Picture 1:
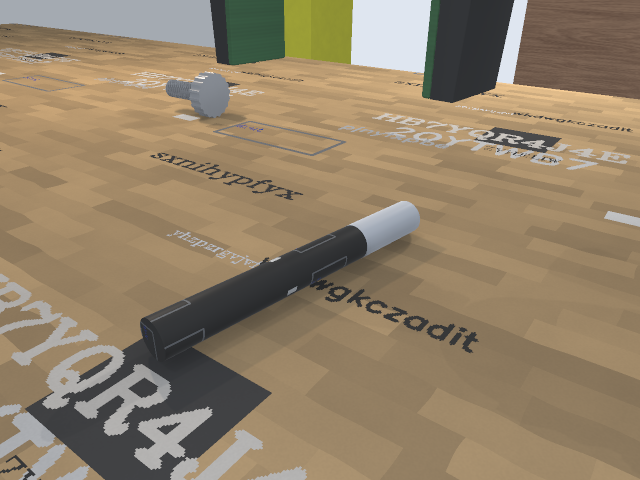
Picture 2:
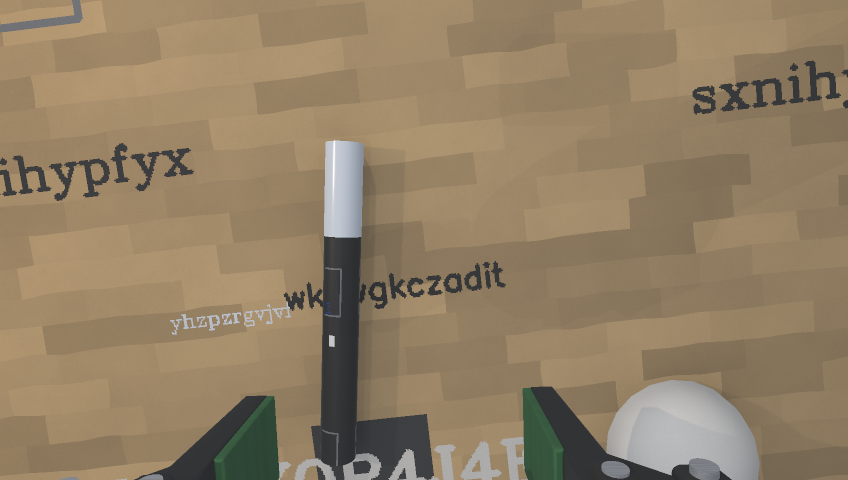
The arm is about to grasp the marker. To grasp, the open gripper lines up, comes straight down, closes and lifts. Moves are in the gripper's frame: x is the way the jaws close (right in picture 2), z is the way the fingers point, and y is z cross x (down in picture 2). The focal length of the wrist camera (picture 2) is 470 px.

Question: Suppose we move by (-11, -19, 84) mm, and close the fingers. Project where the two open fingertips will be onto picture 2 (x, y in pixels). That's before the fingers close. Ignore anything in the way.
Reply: (310, 302) and (459, 296)

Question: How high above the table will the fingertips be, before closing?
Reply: 7 mm

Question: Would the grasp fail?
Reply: No

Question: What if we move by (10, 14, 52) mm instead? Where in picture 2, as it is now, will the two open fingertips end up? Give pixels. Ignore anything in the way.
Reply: (350, 403) and (523, 398)

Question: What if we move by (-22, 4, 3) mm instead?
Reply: (203, 446) and (441, 439)

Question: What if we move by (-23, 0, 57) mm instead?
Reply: (266, 366) and (435, 360)
